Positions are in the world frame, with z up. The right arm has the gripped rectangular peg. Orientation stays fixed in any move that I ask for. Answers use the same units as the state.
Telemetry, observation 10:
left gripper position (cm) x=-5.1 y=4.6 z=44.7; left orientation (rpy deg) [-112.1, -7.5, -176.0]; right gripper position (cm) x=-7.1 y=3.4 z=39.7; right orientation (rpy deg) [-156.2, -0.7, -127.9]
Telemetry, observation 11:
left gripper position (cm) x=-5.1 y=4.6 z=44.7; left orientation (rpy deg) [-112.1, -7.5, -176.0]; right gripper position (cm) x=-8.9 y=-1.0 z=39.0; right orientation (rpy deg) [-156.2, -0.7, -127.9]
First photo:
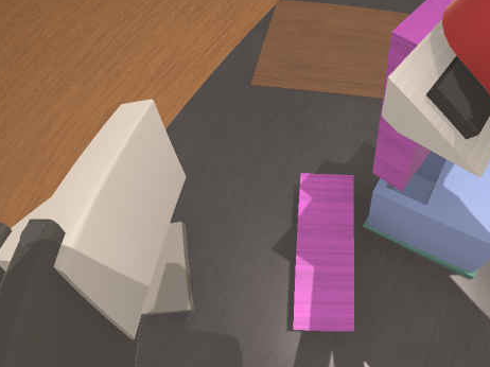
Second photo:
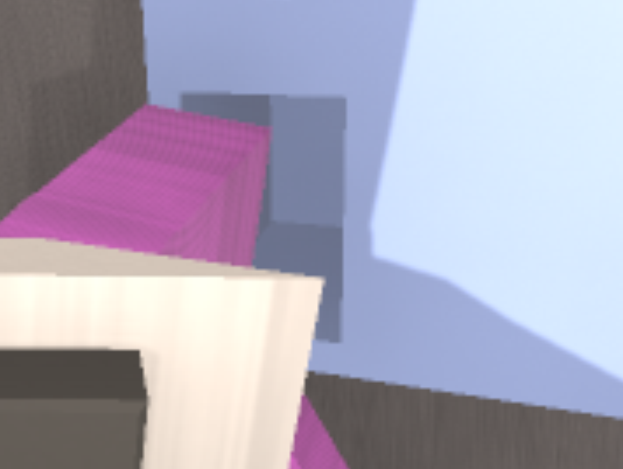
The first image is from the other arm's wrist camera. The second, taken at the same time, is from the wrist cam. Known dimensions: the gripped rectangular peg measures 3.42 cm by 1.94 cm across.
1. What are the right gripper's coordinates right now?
x=-8.9 y=-1.0 z=39.0

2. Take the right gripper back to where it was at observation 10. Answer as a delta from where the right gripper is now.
x=1.8 y=4.4 z=0.7
